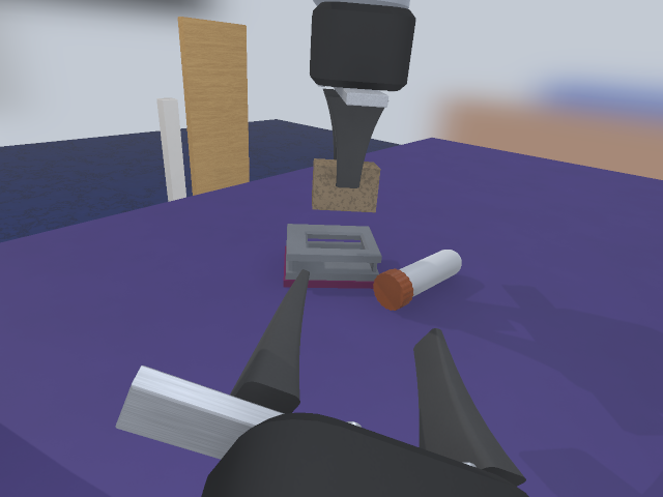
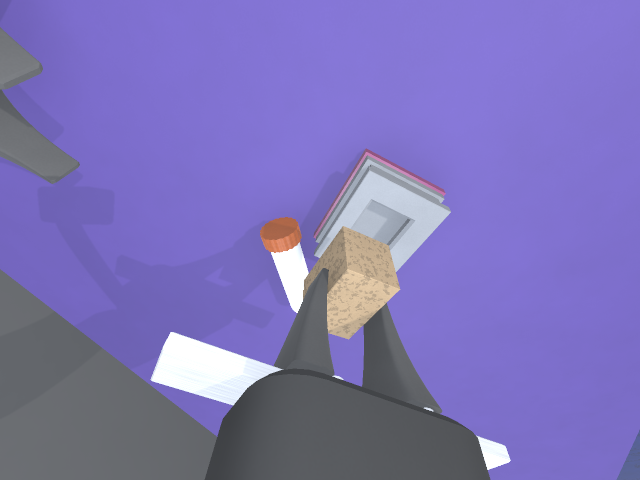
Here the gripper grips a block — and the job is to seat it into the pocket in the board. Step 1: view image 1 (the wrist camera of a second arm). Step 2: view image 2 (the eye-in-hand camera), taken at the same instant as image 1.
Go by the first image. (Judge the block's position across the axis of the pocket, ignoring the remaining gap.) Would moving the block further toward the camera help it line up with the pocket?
No

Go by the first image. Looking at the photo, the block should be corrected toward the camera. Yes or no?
No

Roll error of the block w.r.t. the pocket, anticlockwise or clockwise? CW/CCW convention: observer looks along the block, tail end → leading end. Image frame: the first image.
Clockwise

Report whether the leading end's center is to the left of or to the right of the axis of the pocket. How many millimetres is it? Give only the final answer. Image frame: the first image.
3 mm right

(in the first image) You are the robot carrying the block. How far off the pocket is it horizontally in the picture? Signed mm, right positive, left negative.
+3 mm

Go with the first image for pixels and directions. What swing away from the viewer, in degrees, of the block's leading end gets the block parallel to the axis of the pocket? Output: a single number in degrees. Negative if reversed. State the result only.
5

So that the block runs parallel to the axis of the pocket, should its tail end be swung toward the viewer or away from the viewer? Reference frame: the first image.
Toward
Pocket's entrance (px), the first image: (335, 239)
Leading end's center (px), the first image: (342, 205)
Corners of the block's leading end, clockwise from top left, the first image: (311, 199), (369, 202), (375, 212), (312, 209)
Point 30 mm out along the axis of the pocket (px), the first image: (338, 205)
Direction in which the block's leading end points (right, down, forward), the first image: [-0.07, 0.93, 0.36]
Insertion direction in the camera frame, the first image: [-0.07, 0.90, 0.44]
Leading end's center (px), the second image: (344, 263)
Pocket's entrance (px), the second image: (372, 237)
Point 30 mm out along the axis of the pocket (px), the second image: (375, 268)
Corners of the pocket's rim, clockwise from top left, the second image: (372, 202), (411, 221), (372, 268), (336, 252)
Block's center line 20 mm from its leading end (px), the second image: (346, 290)
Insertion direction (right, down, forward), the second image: [0.07, -0.60, 0.79]
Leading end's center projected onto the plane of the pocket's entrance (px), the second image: (344, 225)
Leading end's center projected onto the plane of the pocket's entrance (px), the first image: (338, 251)

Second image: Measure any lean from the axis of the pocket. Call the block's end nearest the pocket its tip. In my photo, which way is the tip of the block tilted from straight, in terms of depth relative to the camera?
Toward the camera

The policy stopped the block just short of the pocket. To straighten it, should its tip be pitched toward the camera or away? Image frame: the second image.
Its tip should be pitched away from the camera.
